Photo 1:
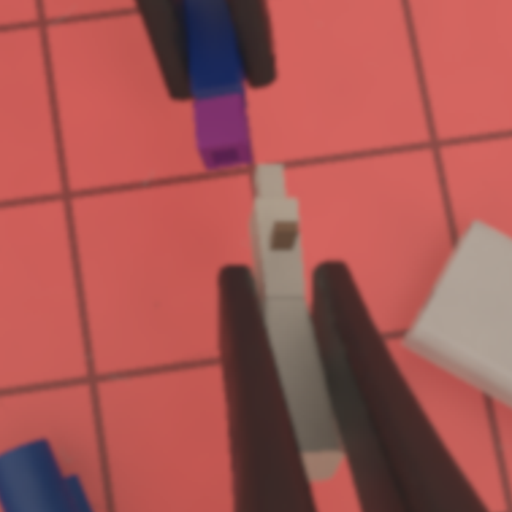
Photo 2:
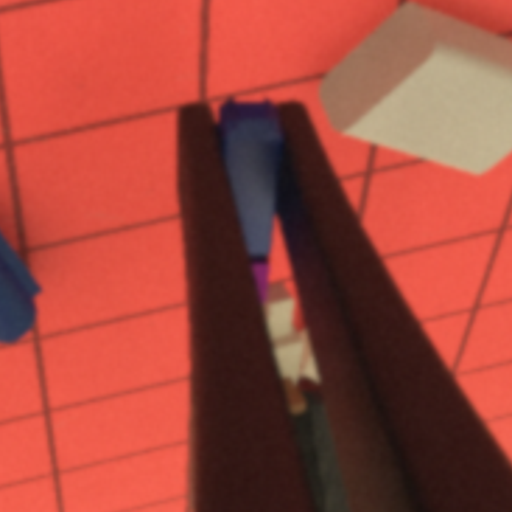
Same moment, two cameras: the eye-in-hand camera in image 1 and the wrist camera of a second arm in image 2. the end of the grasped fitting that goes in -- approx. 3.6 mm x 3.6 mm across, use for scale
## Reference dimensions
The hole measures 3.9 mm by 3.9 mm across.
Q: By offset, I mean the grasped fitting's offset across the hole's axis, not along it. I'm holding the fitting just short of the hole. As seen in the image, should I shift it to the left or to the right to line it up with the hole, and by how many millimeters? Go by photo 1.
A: To the left, 6.0 mm
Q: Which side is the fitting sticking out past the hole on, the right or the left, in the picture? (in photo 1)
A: right
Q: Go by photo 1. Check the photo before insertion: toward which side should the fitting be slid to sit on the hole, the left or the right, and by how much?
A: The left, 6.0 mm
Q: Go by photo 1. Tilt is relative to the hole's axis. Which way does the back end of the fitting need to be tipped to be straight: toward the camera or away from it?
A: The back end needs to be tipped away from the camera.
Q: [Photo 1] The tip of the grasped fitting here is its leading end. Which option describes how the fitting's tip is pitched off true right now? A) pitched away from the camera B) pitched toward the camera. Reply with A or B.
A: A
